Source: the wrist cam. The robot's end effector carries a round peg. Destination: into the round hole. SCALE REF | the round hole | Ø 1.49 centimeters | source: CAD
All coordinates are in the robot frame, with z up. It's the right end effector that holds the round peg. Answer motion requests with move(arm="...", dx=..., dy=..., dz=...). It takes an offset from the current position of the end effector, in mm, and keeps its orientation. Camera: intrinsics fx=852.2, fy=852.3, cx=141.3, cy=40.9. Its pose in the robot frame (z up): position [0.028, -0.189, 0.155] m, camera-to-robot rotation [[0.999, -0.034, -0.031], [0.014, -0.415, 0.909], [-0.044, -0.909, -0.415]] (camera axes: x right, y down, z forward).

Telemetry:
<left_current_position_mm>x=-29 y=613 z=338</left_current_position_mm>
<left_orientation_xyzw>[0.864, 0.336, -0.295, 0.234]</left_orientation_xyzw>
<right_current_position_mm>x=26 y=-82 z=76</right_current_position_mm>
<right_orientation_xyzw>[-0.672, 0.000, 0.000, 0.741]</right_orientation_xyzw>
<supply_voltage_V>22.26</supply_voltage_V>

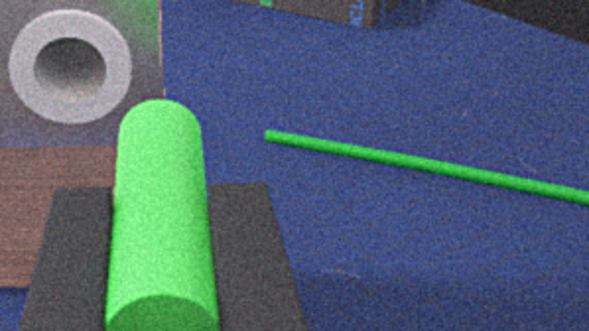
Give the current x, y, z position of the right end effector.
x=26 y=-82 z=76
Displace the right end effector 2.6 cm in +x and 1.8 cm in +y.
move(arm="right", dx=26, dy=18, dz=0)
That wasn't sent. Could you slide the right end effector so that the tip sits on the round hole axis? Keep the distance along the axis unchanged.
move(arm="right", dx=-18, dy=0, dz=1)
